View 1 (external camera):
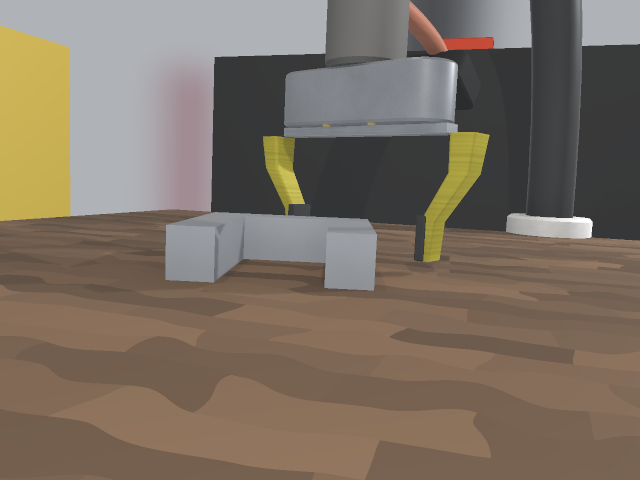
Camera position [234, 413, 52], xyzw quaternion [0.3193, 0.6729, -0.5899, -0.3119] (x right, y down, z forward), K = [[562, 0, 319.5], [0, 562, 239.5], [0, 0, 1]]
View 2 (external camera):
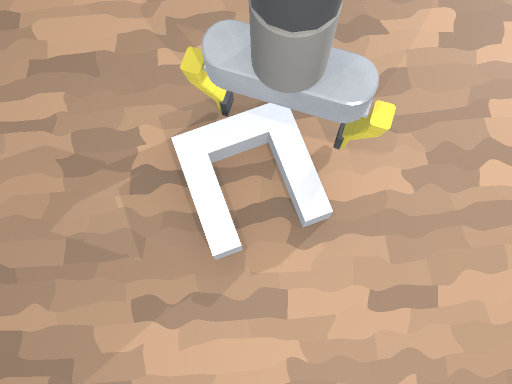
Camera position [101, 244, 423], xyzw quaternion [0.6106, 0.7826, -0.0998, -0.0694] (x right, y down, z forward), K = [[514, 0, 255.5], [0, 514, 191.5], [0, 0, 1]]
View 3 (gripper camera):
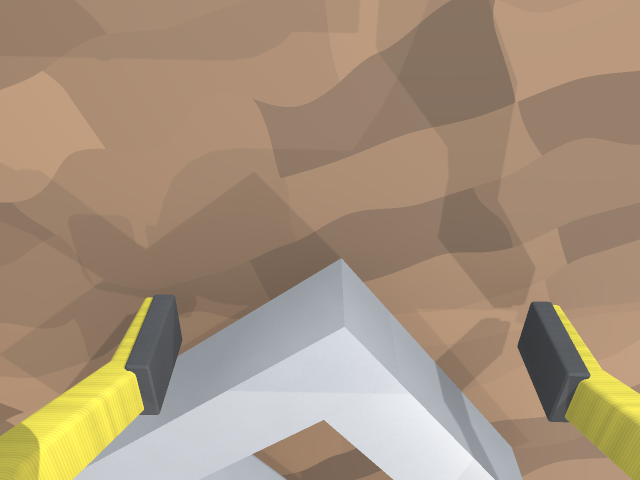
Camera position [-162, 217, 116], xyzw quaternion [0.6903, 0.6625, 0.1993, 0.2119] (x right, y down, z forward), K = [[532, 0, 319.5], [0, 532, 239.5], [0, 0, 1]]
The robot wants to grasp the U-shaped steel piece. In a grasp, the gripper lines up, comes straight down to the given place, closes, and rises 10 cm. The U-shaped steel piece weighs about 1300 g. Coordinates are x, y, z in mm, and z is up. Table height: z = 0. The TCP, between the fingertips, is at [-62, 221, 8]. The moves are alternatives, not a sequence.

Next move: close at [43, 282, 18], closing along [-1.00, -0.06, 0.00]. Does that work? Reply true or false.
false

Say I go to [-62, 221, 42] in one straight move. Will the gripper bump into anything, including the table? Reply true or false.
false

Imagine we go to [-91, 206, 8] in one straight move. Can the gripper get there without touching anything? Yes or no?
Yes
